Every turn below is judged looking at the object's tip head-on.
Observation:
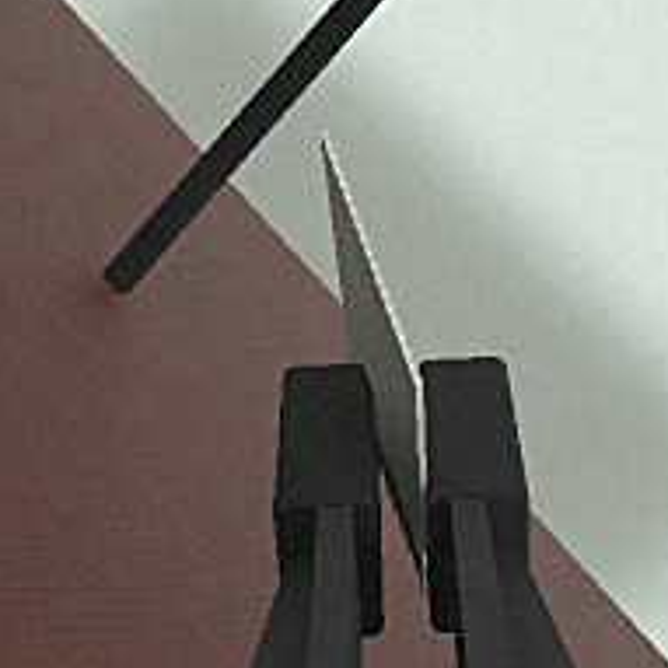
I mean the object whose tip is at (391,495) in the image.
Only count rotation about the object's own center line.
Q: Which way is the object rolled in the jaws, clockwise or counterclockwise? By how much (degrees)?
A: clockwise, 16°
